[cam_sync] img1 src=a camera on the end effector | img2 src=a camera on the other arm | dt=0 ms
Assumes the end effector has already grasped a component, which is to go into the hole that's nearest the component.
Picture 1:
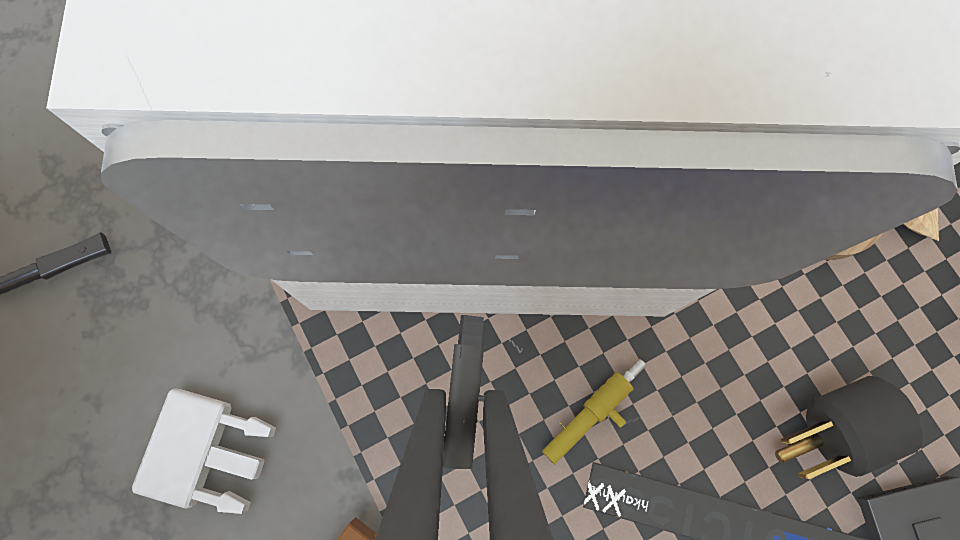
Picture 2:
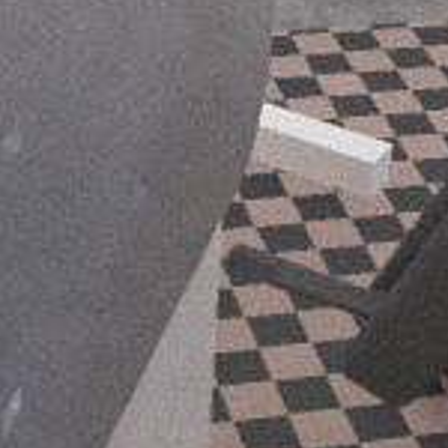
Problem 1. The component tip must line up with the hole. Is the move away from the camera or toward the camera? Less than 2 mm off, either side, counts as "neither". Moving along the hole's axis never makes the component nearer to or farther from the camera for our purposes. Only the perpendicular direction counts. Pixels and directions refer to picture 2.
Away
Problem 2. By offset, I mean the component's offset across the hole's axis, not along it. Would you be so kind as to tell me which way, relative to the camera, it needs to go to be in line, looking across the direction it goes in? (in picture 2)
Away from the camera
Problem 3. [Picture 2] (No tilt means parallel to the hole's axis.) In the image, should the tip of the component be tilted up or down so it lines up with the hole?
down
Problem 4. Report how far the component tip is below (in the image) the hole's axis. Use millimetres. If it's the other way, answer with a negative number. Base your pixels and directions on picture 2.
+6
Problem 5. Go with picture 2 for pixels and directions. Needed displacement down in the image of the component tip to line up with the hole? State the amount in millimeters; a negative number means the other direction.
-6
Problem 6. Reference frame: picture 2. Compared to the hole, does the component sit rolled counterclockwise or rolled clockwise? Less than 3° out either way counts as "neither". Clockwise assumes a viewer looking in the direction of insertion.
Clockwise
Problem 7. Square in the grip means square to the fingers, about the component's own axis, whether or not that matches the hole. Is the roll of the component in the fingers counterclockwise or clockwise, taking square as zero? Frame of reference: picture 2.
Clockwise
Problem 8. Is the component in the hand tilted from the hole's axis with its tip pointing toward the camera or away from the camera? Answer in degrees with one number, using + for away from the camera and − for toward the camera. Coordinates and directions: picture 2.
0.0
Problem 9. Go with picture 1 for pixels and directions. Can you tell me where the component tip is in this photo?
(472, 315)
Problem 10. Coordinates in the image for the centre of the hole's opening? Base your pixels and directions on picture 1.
(507, 257)
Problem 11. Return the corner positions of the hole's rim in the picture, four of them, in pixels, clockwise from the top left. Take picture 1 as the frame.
(495, 255), (519, 255), (518, 259), (495, 258)
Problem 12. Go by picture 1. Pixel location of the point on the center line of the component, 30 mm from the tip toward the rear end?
(458, 453)
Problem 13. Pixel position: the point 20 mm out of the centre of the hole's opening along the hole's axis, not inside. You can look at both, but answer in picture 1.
(506, 346)
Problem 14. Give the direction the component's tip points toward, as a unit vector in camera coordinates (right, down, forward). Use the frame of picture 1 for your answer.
[0.10, -0.99, 0.11]
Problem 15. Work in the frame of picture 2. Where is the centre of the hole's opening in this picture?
(143, 188)
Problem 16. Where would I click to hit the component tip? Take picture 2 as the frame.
(230, 255)
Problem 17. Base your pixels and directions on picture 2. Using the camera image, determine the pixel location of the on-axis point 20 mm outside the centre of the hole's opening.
(303, 217)
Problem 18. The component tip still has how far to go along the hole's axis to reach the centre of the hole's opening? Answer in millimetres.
13 mm
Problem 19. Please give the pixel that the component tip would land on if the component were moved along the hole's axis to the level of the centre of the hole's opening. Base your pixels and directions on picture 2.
(124, 235)
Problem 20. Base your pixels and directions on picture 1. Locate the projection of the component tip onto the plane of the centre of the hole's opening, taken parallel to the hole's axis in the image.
(473, 258)
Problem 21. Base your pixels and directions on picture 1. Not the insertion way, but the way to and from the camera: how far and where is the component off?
2 mm too far from the camera
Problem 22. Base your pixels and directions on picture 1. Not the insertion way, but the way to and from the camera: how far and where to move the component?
2 mm closer to the camera
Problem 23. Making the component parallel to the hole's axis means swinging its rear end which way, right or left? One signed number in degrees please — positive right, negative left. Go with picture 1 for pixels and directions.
+5.2
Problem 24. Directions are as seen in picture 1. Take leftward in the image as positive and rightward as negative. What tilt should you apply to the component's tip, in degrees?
5.2°
